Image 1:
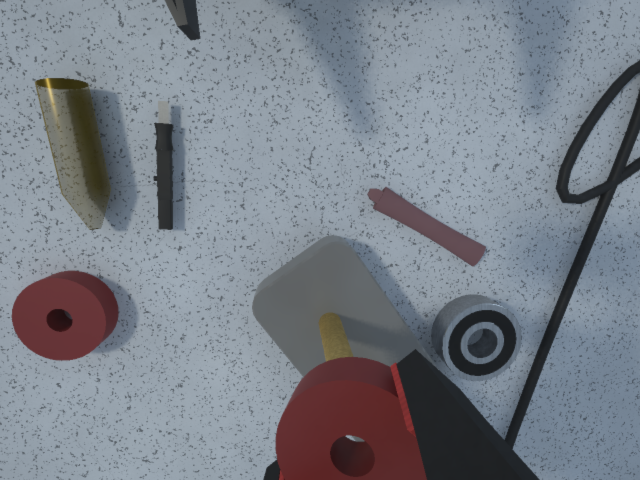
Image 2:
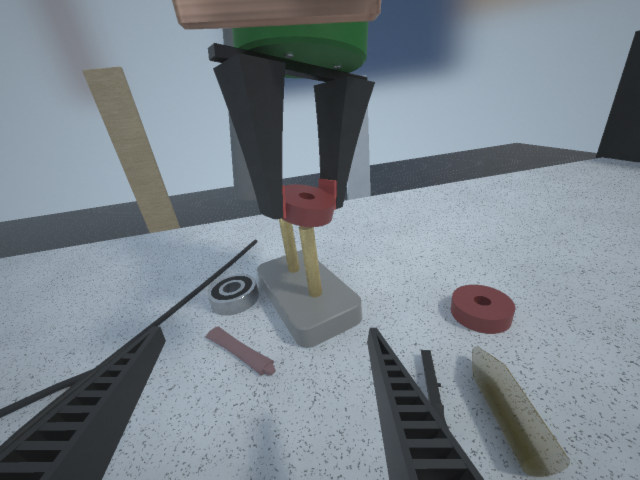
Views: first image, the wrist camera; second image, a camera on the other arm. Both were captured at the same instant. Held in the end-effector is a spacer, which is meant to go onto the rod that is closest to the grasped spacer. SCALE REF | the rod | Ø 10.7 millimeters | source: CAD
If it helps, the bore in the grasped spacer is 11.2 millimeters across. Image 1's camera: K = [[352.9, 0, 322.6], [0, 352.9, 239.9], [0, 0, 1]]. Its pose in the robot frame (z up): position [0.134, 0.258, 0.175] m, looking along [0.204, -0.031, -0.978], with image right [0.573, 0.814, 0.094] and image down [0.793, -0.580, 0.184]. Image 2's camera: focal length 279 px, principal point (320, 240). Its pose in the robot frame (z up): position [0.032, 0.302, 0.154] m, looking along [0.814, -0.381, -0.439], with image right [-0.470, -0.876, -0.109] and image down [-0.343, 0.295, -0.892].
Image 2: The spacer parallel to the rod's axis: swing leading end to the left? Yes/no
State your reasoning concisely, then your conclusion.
Leading end at (304, 213)
10 mm back along its center line: (306, 199)
If it were straight, that would be at (302, 199)
The difference has a component of 4.0 px to the right
At about 1.48 px/mm, that's 4.0 / 1.48 = 2.7 mm
Its rear end leans asin(2.7 / 10) = 16° that way, so its leading end points to the left
Answer: No
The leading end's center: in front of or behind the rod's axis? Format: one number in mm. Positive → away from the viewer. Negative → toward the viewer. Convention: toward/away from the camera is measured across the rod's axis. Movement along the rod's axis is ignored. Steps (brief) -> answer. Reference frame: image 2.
Image 2: leading end at (304, 213), rod at (306, 226)
Image 1: leading end at (357, 423), rod at (350, 400)
Let g be the gap along the axis, d the offset away from image 2's camera, and s the offset to the right in image 2
s ≈ -0.1 mm
In image 2 it looks 9.6 mm out along the axis: 0.92 g + 0.39 d = 9.6
In image 1 it looks 6.2 mm out along the axis: 0.59 g + 0.81 d - 0.02 s = 6.2
Solving: g = 10.4 mm, d = 0.1 mm
Answer: 0.1
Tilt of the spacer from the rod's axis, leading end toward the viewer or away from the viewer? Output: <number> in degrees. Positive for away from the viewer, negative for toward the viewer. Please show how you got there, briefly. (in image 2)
If it were straight, the spacer would be seen about 70° from end-on
It's seen about 64° from end-on
Its rear end leans 70 - 64 = 6° toward the viewer, so its leading end points away from the viewer
Answer: 6
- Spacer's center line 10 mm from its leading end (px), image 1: (353, 448)
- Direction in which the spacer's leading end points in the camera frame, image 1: [0.20, -0.13, 0.97]
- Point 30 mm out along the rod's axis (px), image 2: (300, 185)
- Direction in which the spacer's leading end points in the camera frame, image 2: [-0.18, 0.84, 0.51]
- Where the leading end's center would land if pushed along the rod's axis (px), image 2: (305, 226)
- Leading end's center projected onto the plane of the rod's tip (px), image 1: (351, 400)
